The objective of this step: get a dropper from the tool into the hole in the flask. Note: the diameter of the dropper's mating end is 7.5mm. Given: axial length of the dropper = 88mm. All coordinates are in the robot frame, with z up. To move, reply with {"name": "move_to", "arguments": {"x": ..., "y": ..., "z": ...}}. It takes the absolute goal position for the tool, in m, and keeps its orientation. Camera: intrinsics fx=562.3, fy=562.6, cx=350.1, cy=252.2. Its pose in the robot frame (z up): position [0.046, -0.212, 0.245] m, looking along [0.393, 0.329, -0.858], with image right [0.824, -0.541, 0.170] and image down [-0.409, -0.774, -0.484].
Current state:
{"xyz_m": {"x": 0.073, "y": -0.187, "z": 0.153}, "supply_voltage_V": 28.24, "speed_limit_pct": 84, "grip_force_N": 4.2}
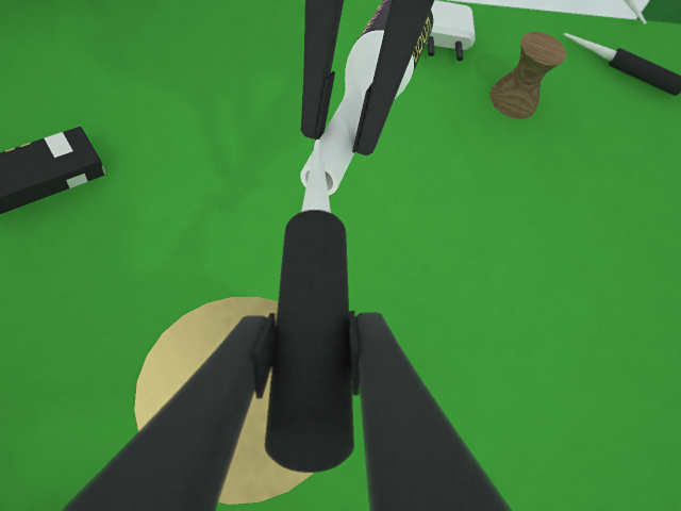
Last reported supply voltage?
28.24 V

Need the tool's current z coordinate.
0.153 m
